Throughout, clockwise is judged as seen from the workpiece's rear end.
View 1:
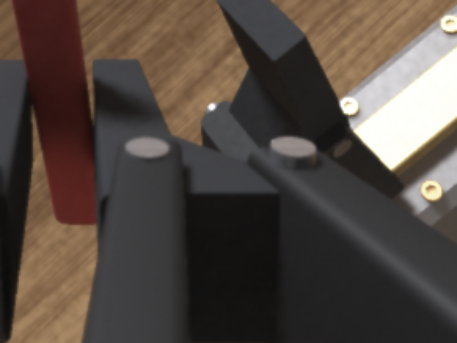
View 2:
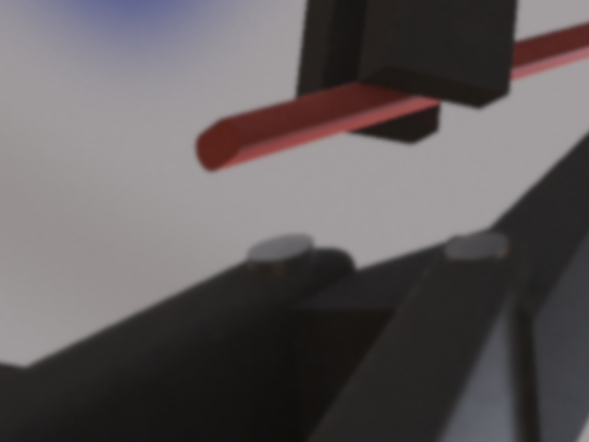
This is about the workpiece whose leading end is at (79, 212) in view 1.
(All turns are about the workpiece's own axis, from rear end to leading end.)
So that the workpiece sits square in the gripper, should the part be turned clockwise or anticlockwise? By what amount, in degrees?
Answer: anticlockwise, 5 degrees
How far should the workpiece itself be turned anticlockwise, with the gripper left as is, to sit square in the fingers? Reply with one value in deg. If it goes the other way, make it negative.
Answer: 5
